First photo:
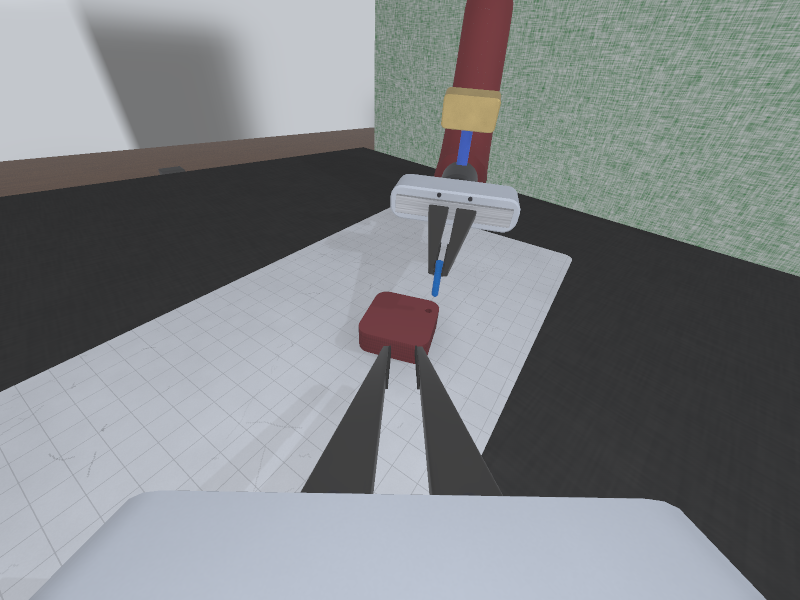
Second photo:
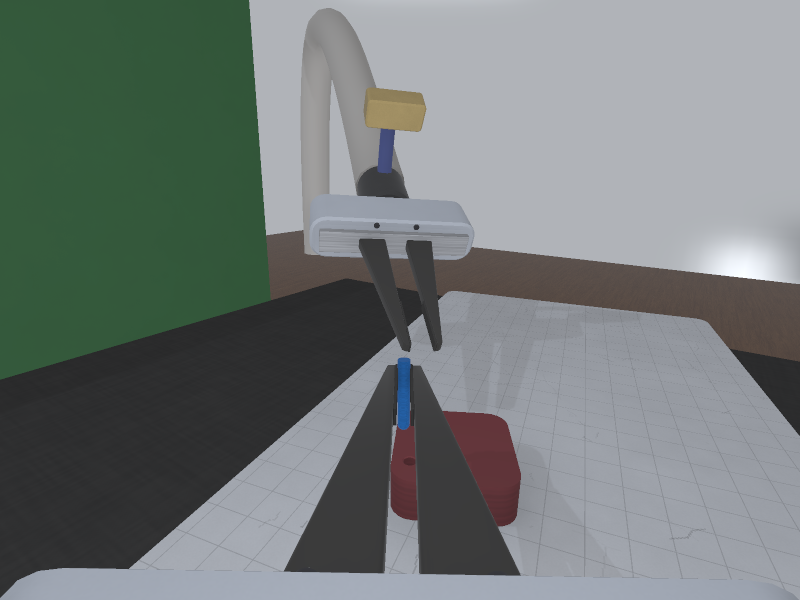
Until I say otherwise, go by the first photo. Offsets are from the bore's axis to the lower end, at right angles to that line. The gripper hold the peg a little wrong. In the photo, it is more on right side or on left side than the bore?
Right side
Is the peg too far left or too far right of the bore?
right
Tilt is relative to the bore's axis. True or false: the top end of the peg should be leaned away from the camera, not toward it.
True
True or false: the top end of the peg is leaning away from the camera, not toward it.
False
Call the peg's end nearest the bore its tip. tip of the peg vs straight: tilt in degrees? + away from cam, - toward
+2°
